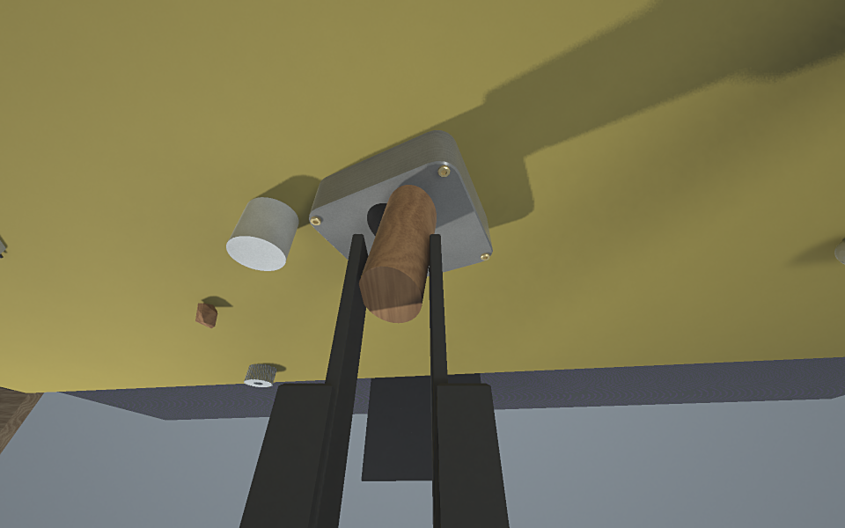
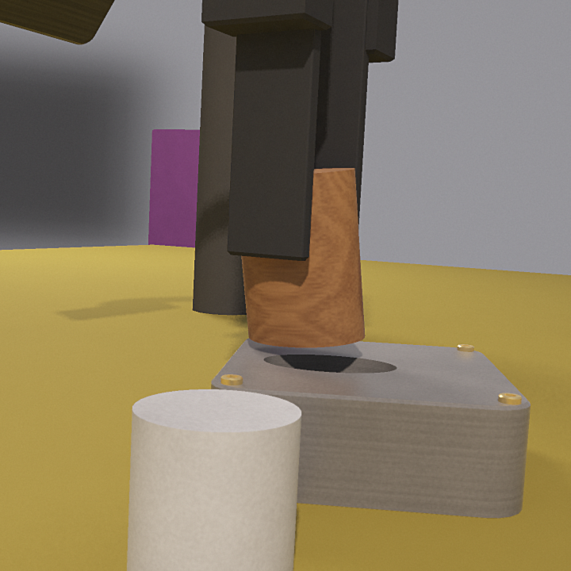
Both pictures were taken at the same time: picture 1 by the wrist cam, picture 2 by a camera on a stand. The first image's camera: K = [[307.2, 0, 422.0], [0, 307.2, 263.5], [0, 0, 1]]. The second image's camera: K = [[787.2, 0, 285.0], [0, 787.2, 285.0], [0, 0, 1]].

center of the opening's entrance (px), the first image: (394, 228)
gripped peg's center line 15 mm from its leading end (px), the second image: (301, 284)
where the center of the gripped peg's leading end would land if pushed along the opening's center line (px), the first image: (411, 210)
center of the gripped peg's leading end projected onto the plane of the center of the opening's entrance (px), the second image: (304, 352)

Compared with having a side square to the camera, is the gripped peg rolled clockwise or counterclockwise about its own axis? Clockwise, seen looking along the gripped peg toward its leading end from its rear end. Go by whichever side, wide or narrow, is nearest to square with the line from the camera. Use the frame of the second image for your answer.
clockwise
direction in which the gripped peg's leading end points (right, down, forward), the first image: [0.14, -0.74, 0.65]
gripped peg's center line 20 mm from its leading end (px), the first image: (403, 247)

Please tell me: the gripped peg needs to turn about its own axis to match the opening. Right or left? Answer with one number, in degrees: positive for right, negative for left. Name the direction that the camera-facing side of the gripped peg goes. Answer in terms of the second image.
25

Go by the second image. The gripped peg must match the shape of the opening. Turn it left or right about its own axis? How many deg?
25° right

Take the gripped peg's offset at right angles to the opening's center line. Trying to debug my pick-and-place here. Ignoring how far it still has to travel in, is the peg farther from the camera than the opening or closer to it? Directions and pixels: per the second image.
Farther

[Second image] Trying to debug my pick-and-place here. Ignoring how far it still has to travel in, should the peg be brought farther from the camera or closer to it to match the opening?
Closer
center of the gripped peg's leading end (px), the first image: (411, 217)
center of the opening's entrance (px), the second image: (329, 363)

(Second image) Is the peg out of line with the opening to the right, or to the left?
left

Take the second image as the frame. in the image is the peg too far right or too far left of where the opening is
too far left
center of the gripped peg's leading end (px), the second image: (305, 335)
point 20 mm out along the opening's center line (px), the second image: (334, 289)
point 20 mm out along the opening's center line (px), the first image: (392, 259)

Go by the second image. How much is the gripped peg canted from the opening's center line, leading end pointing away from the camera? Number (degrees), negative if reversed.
6

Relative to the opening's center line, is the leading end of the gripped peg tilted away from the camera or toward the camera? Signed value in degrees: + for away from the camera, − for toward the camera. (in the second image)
6

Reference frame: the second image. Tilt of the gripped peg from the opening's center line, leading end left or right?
right

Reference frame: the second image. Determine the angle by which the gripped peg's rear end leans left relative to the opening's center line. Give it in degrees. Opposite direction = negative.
7
